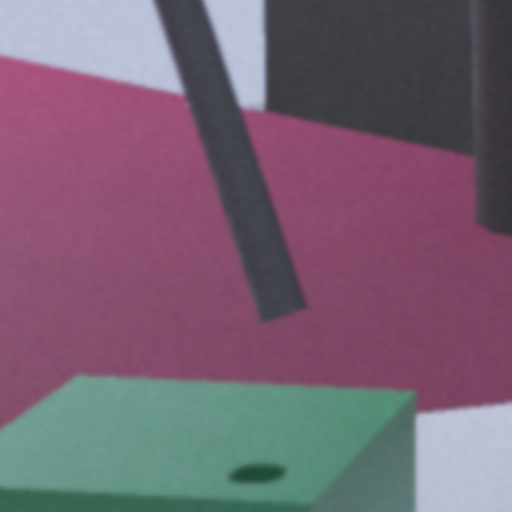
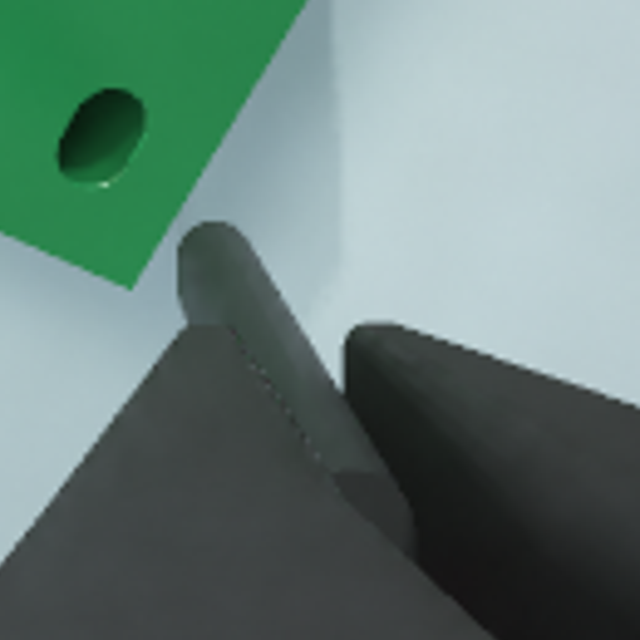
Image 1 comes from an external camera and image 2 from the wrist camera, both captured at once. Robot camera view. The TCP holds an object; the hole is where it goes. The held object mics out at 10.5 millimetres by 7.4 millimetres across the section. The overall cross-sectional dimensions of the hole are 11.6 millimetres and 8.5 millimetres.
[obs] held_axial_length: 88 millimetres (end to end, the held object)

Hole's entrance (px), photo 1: [258, 473]
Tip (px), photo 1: [284, 315]
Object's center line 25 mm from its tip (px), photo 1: [234, 166]
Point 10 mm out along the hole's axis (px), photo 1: [257, 412]
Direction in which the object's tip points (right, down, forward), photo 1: [0.33, 0.94, -0.09]
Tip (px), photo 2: [214, 273]
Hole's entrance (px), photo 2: [102, 138]
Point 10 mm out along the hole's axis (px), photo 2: [131, 173]
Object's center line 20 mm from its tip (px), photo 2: [234, 314]
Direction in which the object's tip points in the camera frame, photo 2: [0.03, -0.13, 0.99]
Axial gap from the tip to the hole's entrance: 26 mm
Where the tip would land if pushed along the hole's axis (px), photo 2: [131, 171]
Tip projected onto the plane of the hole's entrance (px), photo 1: [285, 478]
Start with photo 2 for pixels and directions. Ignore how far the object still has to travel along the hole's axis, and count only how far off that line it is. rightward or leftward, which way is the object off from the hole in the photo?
rightward
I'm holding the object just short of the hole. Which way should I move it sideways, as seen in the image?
Left.
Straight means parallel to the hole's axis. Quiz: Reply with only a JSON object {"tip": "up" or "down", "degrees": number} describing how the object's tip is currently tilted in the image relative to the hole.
{"tip": "down", "degrees": 14.9}
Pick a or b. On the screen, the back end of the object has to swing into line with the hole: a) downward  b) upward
a
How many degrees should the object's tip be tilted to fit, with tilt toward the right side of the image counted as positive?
-14.9°
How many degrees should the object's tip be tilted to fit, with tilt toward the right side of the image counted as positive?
-14.9°
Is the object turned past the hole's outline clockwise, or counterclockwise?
counterclockwise
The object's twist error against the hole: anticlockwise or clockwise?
The twist error is anticlockwise.
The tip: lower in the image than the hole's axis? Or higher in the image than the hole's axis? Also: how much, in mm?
4 mm lower
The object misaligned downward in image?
Yes
